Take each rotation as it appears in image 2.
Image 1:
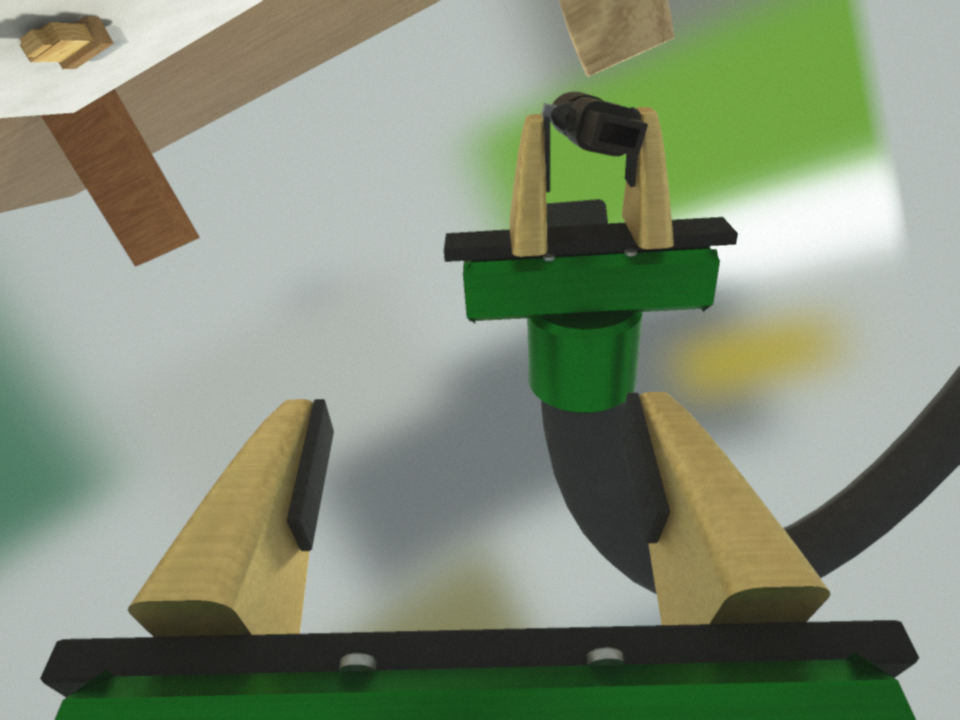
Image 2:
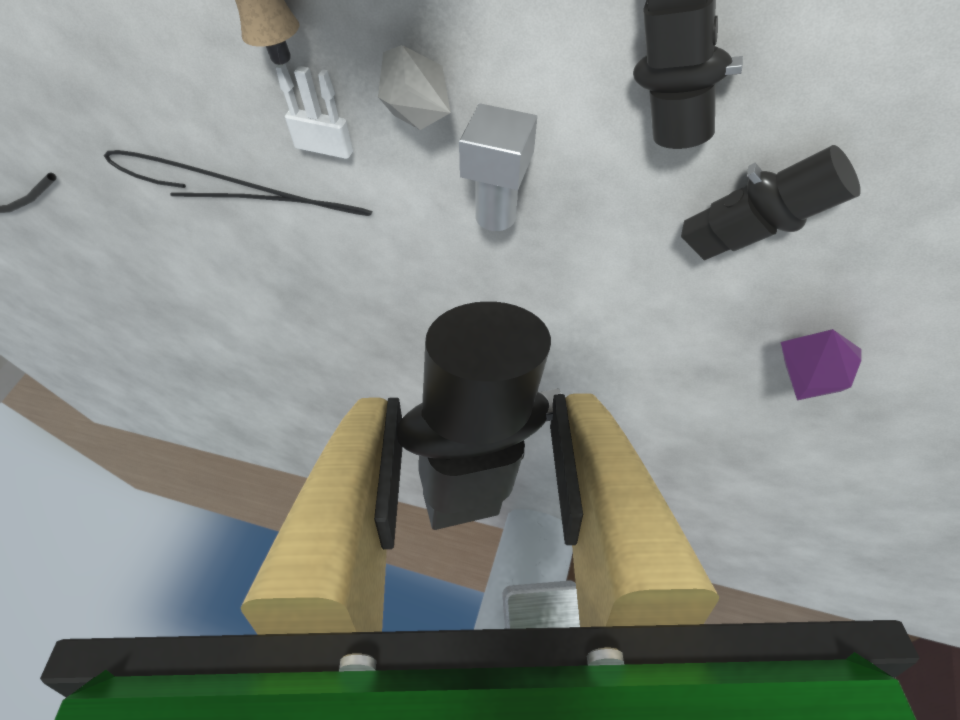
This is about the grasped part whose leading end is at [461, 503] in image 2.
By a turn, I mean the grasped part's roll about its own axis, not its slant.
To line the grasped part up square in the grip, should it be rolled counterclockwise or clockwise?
Clockwise

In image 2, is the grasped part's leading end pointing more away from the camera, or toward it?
Away
